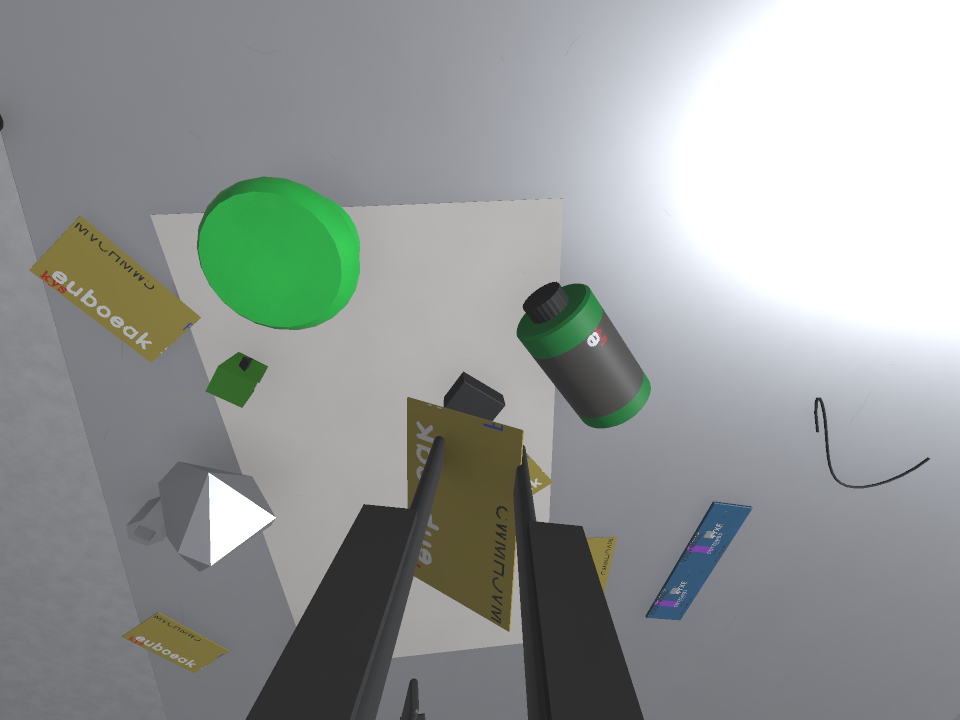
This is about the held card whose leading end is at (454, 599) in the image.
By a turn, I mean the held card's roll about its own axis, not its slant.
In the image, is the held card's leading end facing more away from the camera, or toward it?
away
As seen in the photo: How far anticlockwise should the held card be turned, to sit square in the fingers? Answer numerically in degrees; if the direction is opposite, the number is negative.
31
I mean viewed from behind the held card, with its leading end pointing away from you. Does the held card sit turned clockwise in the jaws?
yes
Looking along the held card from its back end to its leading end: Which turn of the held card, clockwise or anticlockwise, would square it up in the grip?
anticlockwise
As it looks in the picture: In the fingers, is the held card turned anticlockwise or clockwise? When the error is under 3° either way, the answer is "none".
clockwise
